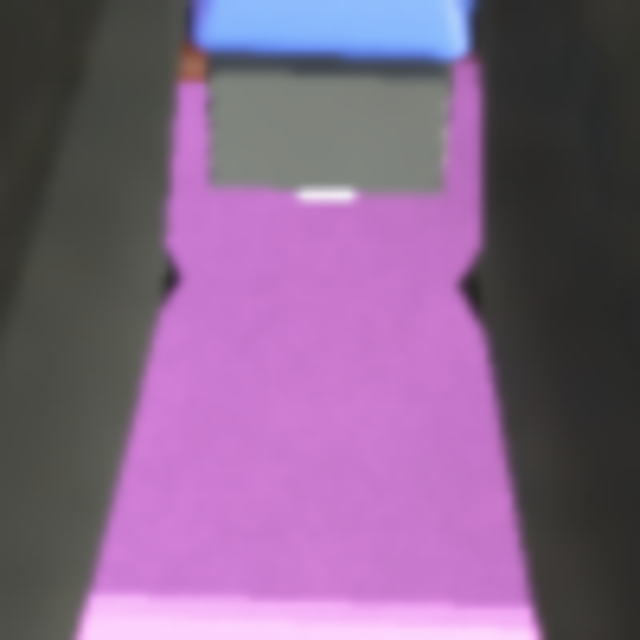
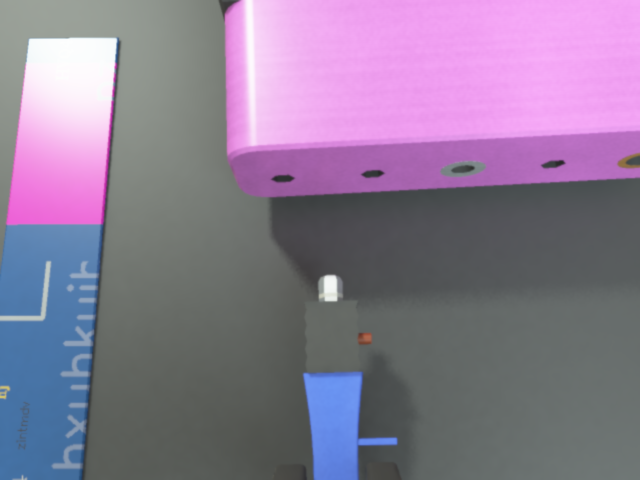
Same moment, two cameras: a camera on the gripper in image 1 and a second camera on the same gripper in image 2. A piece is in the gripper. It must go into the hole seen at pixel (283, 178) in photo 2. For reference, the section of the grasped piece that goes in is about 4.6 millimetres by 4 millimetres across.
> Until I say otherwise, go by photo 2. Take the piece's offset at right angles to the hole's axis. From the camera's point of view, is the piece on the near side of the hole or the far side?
The near side.

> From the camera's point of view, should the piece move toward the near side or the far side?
Toward the far side.

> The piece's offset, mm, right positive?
8.5 mm

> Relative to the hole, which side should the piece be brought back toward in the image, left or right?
Left
